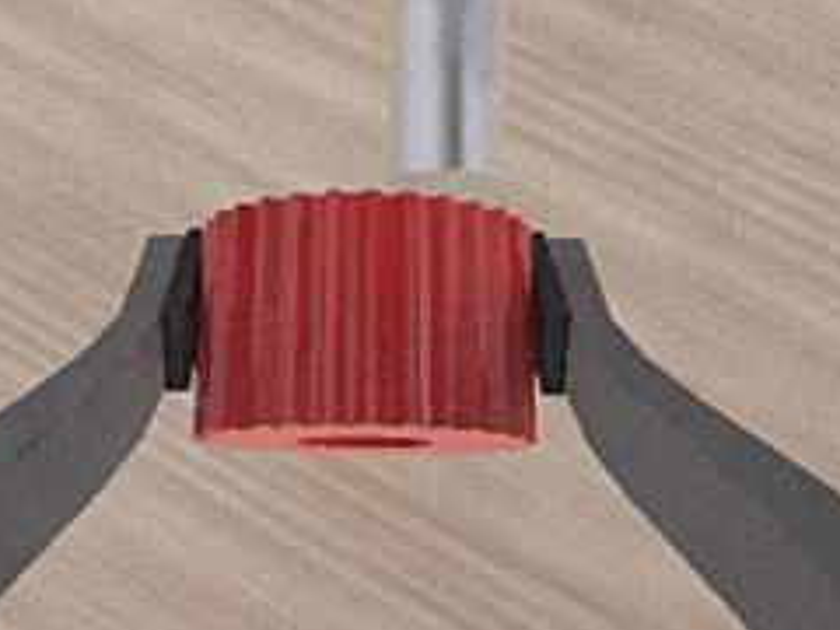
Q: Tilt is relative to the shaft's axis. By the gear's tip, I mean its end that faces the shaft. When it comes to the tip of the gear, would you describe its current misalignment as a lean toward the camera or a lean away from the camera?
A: Away
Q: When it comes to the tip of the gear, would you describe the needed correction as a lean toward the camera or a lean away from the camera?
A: Toward
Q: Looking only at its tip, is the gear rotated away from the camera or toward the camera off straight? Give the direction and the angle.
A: Away from the camera, 3°
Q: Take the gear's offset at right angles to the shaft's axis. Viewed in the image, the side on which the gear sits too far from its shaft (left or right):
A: Left
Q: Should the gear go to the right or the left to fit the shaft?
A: It should go to the right.
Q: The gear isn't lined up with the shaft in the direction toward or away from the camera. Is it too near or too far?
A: Too near
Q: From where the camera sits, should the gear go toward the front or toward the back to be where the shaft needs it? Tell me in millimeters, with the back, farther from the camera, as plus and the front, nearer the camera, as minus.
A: +6 mm
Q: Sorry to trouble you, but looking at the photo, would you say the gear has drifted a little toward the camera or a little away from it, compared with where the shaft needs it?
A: toward
